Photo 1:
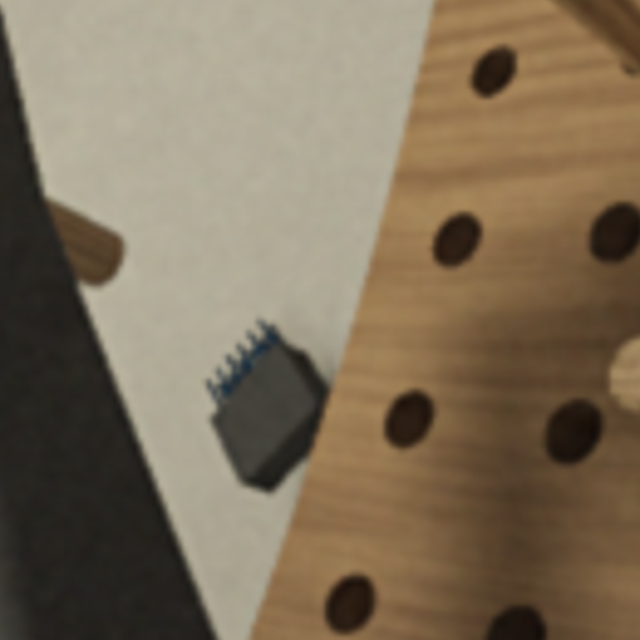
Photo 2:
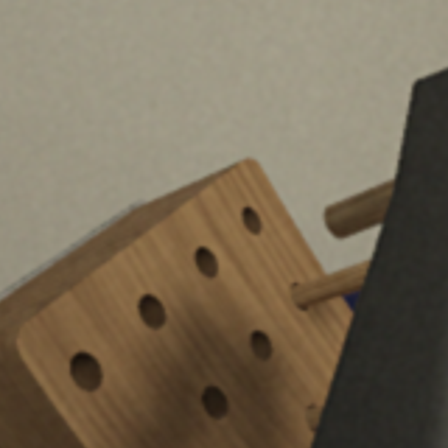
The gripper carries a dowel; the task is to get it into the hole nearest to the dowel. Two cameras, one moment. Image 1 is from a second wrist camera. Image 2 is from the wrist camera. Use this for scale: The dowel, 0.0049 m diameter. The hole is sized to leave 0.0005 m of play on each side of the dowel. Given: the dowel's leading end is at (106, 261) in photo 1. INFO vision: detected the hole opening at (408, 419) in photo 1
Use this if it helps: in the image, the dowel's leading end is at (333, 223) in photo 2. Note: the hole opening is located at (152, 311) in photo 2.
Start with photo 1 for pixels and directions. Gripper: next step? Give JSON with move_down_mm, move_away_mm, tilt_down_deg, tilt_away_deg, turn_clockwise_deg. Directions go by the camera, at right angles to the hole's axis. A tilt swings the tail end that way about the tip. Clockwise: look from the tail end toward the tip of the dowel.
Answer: {"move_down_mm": 1.4, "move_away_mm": -3.3, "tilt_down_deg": 0, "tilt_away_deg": 0, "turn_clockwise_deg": 0}
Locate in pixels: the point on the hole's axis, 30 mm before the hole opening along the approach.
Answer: (189, 322)
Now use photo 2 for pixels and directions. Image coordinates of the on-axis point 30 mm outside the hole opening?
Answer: (294, 264)
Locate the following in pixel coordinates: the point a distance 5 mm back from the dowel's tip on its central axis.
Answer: (363, 211)
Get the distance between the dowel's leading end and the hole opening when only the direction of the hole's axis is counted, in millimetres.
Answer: 37.7
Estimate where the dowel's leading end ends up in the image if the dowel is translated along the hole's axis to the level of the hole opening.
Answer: (149, 290)
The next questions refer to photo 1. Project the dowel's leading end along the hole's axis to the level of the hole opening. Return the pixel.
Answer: (391, 395)
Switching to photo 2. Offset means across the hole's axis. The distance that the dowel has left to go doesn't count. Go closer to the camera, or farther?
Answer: Closer.
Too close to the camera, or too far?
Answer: Too far.
